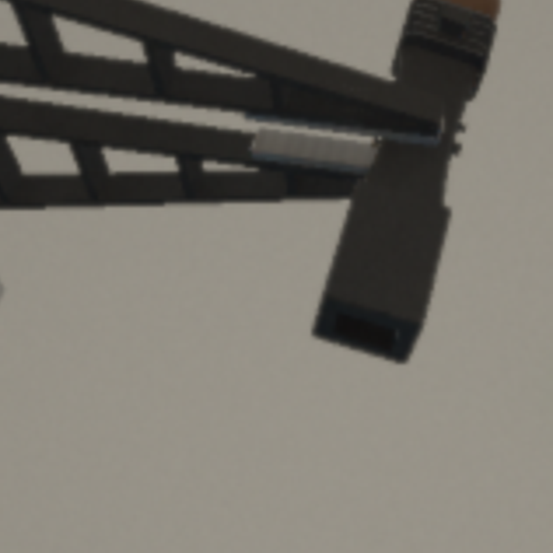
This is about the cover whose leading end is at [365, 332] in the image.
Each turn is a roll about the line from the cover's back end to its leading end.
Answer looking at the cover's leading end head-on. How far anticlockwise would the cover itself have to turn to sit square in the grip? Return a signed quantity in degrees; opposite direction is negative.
14
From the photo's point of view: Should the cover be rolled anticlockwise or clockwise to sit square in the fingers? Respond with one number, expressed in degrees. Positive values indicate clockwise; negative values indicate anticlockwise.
-14
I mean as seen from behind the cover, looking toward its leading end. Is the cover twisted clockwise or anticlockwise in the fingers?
Anticlockwise
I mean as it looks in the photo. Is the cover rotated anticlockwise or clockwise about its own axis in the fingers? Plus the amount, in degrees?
14 degrees clockwise
